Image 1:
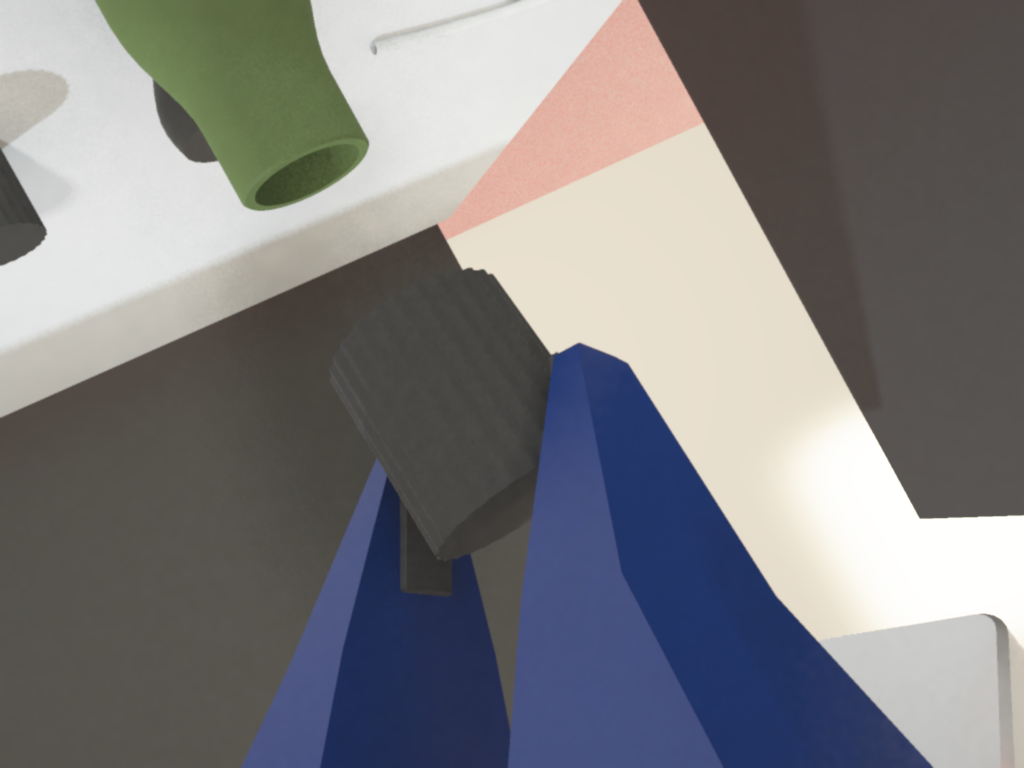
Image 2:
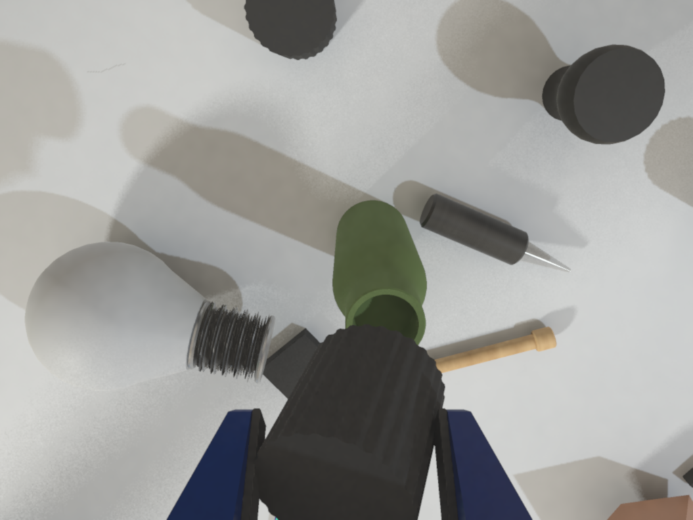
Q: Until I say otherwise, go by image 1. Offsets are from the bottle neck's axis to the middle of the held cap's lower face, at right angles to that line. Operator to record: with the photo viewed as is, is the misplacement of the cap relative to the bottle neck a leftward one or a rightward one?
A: Rightward

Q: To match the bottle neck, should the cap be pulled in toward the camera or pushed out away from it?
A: Pushed out

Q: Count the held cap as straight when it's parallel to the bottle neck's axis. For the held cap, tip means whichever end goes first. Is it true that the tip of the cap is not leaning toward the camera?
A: Yes

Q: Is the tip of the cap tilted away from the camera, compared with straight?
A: Yes

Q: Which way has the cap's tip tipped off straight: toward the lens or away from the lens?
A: Away from the lens, by 20°.

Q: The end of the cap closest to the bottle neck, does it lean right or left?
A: It leans left.
